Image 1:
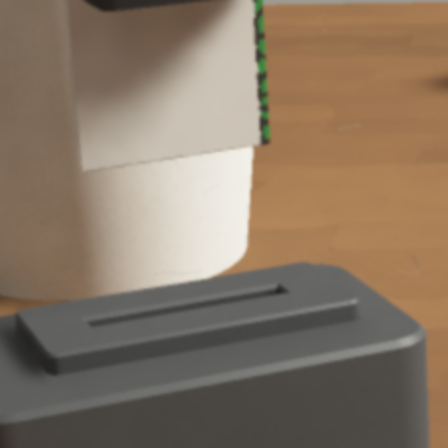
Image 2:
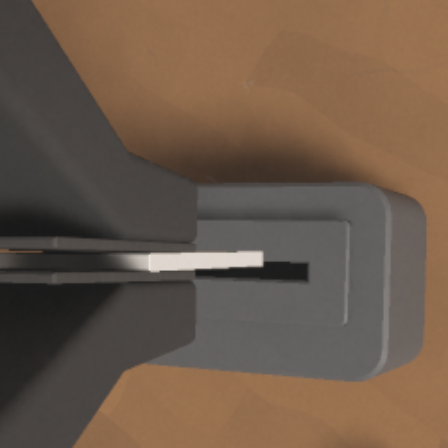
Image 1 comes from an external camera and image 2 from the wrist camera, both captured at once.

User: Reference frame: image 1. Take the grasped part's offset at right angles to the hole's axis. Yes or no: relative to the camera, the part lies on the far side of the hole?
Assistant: Yes
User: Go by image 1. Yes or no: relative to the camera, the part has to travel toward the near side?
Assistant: Yes
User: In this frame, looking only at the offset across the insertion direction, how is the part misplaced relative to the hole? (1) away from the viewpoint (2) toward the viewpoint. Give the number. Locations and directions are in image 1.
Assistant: 1
